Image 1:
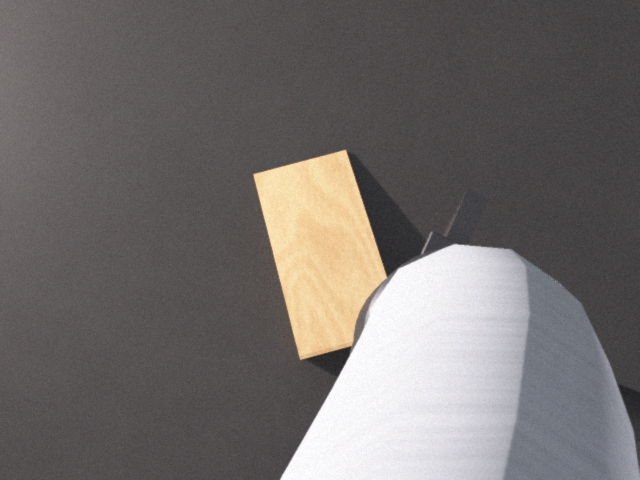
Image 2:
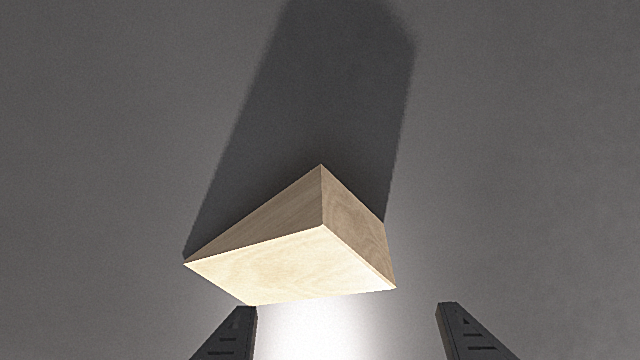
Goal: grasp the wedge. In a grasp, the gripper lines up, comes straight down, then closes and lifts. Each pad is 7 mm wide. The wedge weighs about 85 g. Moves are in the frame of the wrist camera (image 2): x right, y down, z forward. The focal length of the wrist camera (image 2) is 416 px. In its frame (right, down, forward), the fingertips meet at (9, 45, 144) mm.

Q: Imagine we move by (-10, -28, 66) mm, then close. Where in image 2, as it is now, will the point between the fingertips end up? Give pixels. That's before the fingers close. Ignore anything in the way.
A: (318, 214)

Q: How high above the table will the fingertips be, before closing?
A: 15 mm

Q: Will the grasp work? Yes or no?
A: No

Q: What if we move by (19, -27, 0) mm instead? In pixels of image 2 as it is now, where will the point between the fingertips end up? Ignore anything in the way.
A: (402, 231)

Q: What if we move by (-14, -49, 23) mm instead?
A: (309, 170)

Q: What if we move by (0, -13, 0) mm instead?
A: (346, 271)

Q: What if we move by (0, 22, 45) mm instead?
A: (340, 326)
